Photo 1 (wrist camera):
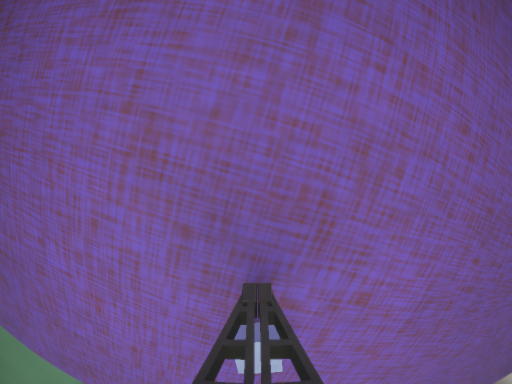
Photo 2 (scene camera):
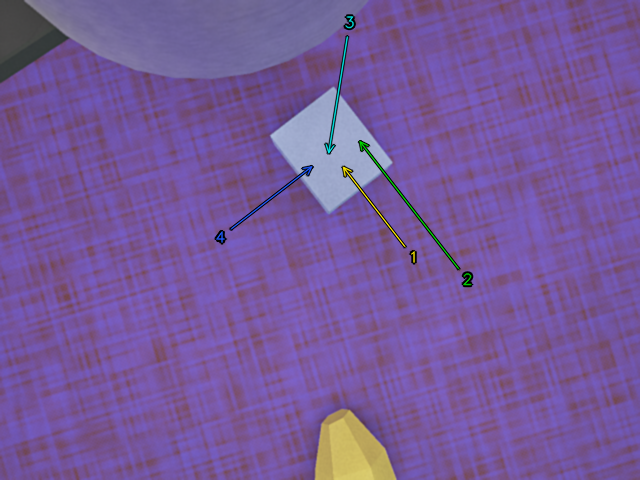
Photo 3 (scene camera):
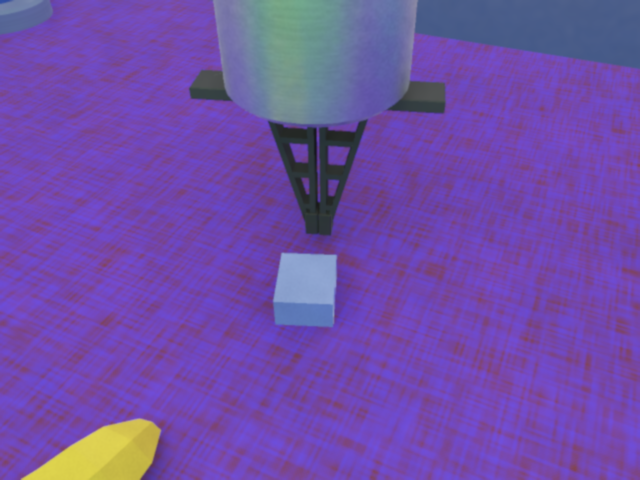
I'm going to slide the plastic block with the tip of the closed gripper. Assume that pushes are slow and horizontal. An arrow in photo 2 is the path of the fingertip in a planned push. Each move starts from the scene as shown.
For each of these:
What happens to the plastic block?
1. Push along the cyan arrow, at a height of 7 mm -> It slides, and turns counterclockwise by about 15° (seen from above).
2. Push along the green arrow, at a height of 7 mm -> It slides, and turns counterclockwise by about 20° (seen from above).
